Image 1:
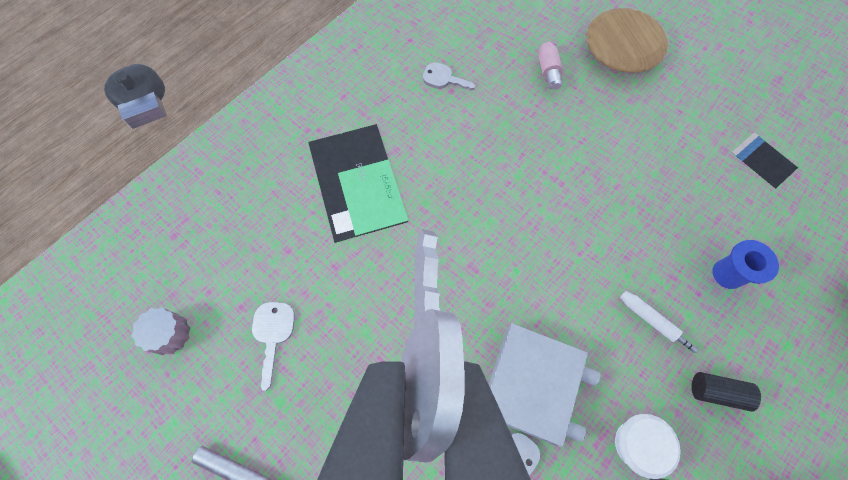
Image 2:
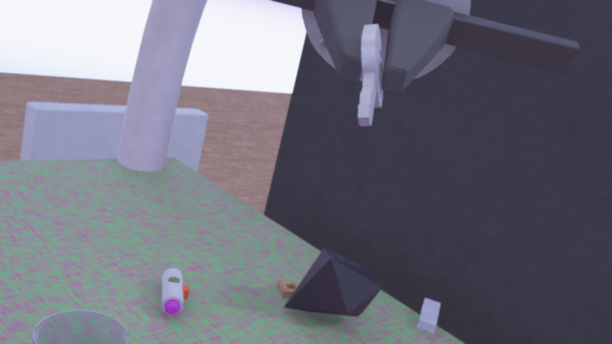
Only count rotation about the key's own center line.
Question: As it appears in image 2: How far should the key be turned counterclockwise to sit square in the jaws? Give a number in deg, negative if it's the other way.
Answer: -19
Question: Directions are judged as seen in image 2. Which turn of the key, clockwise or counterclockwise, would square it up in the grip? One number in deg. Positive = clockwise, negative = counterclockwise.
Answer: +19
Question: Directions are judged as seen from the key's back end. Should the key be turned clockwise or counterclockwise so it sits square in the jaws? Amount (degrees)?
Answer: counterclockwise, 19°
